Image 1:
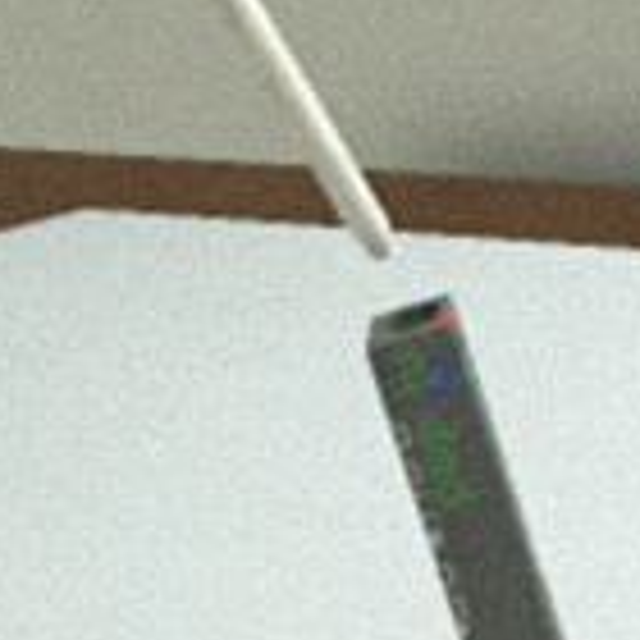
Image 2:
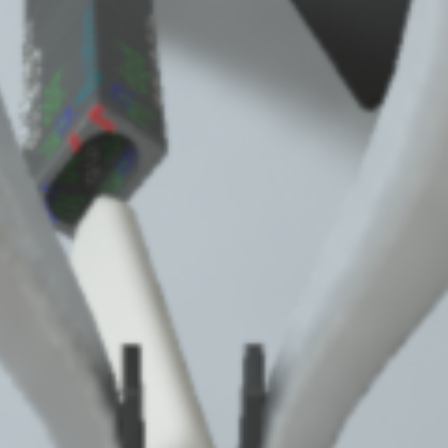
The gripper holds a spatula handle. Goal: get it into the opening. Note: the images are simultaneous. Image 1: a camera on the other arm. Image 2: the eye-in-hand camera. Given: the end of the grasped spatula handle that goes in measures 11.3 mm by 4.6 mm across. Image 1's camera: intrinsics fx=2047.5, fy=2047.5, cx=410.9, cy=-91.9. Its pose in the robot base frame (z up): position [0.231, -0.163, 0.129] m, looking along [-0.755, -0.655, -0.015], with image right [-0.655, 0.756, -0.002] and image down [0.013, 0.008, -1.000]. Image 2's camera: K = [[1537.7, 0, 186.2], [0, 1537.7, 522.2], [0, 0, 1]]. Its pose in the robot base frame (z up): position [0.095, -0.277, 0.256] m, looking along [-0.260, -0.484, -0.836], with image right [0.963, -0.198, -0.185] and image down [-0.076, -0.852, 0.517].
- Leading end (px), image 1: (384, 254)
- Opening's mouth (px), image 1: (408, 318)
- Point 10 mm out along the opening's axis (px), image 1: (384, 243)
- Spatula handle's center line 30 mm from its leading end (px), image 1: (264, 50)
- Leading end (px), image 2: (96, 217)
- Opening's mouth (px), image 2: (92, 179)
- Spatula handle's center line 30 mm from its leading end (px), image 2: (149, 386)
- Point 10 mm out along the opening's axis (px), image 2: (94, 222)
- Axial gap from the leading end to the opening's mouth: 8.7 mm
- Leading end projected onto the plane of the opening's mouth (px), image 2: (95, 180)
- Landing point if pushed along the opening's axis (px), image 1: (406, 319)

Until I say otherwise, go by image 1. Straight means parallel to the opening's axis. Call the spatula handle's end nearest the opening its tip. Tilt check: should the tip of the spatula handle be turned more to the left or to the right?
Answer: left

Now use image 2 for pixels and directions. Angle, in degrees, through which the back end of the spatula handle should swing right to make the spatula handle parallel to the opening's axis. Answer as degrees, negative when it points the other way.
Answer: -9.9

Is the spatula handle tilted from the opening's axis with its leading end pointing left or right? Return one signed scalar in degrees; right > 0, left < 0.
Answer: -9.9
